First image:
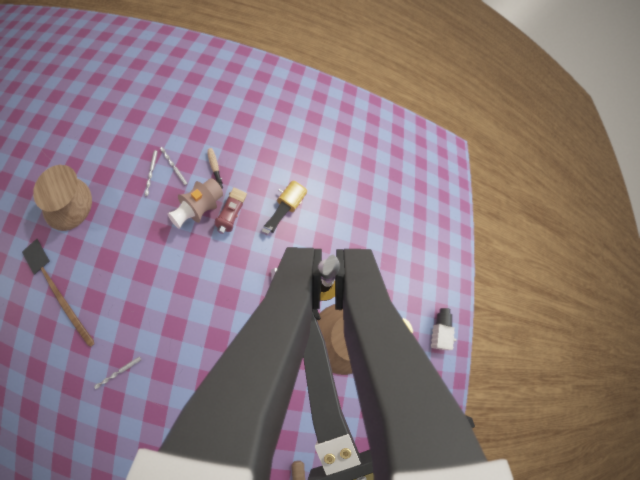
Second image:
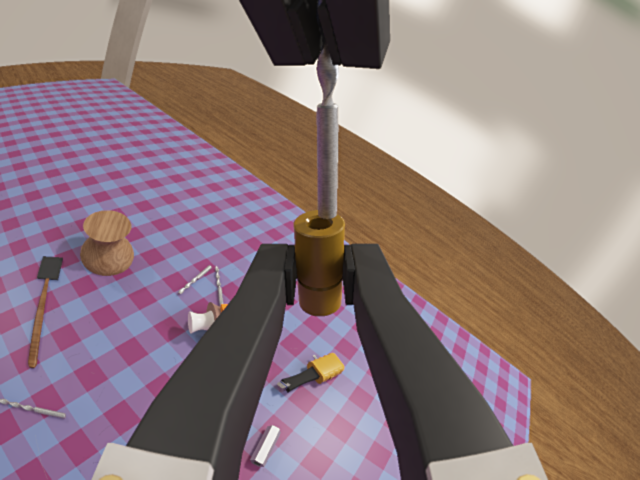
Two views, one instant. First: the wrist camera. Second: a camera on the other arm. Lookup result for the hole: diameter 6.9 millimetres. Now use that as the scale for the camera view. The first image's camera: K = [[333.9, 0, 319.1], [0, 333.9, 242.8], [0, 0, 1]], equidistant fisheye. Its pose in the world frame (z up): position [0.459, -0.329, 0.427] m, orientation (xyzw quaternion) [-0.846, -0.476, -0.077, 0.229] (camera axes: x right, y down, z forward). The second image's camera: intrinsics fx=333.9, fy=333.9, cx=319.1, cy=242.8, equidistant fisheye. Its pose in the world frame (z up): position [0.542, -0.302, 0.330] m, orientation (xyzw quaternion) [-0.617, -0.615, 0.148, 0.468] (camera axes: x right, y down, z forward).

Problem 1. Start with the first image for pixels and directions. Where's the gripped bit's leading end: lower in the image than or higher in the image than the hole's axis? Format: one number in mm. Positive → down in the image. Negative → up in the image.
-1.9
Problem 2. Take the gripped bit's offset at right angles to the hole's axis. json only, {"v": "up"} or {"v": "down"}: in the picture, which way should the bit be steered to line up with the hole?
{"v": "down"}
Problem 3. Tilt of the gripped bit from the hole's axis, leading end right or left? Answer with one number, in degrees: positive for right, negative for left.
0
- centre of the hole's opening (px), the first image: (323, 284)
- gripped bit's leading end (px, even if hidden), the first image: (327, 280)
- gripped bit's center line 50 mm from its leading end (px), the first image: (328, 272)
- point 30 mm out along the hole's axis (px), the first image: (322, 281)
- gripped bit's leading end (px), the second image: (327, 215)
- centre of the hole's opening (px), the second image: (319, 222)
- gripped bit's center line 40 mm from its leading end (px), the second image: (327, 77)
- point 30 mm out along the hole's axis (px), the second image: (317, 122)
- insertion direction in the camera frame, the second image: [0.01, 0.81, 0.58]
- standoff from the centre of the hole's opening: 1.6 mm
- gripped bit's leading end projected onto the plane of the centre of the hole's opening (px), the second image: (327, 220)
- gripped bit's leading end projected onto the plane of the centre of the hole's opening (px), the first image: (327, 280)
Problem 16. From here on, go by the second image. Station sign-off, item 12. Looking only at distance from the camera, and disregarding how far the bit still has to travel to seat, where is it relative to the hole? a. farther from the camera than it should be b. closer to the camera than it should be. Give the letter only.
a
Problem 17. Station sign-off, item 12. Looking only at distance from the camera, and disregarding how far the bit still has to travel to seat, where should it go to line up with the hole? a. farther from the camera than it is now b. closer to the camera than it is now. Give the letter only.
b
